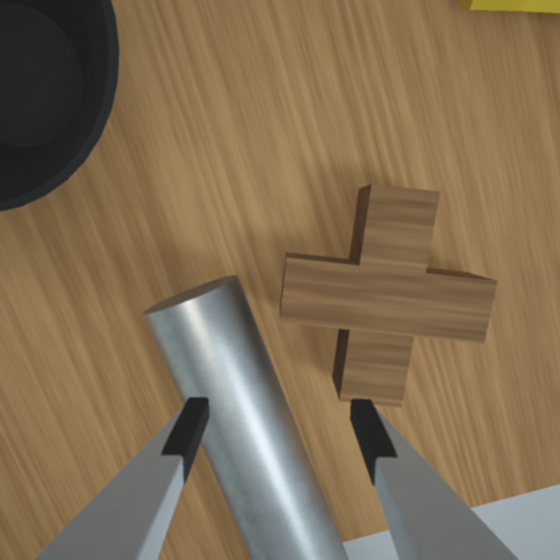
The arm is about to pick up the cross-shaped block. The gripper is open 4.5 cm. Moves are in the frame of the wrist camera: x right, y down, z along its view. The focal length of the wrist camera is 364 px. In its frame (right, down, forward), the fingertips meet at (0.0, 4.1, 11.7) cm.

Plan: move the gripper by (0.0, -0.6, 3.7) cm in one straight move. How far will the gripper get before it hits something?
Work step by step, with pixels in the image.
Path of the gripper's tip: (279, 408) to (280, 362)
Height above the table: 6.3 cm to 2.6 cm
After 2.2 cm, a finger hits the solid steel rod at (205, 369).
Answer: About 2.2 cm
